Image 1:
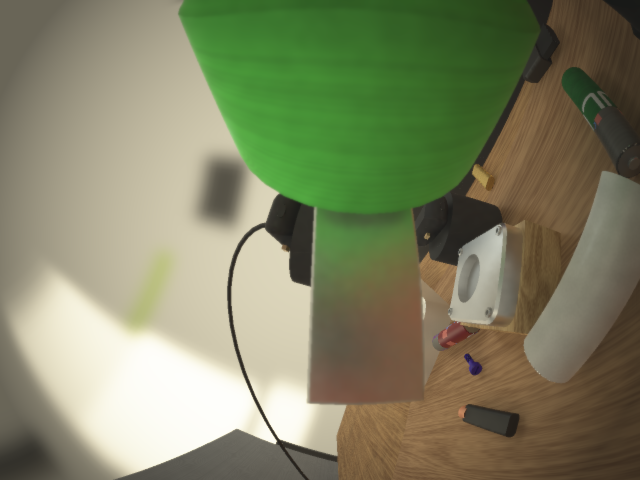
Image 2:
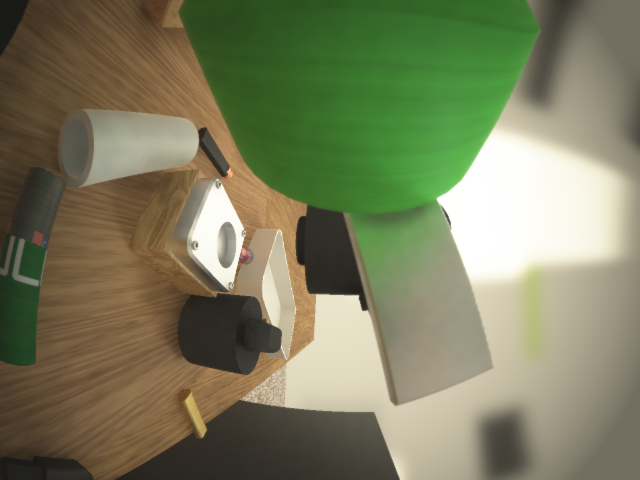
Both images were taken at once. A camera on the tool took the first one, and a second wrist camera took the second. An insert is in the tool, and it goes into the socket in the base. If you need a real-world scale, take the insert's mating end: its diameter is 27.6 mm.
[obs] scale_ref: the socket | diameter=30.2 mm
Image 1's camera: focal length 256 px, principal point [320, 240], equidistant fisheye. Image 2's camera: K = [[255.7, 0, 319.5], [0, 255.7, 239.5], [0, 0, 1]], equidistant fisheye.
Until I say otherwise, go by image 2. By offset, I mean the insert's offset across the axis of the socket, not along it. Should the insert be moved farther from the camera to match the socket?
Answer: Yes
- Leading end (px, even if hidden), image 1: [397, 253]
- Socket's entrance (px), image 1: [468, 278]
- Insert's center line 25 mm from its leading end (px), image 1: [352, 242]
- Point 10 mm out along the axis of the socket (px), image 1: [454, 274]
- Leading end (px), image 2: [299, 240]
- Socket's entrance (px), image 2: [227, 244]
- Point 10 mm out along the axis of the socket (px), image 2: [241, 245]
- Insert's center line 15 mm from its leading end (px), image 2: [326, 241]
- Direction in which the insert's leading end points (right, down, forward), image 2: [-1.00, -0.03, 0.09]
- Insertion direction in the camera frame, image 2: [-1.00, -0.03, 0.09]
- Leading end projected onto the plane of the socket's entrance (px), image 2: [220, 238]
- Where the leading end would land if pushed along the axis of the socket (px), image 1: [476, 272]
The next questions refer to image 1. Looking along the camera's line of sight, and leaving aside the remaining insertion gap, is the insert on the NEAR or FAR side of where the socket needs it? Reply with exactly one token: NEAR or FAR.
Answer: NEAR
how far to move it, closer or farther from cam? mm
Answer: farther, 10.1 mm
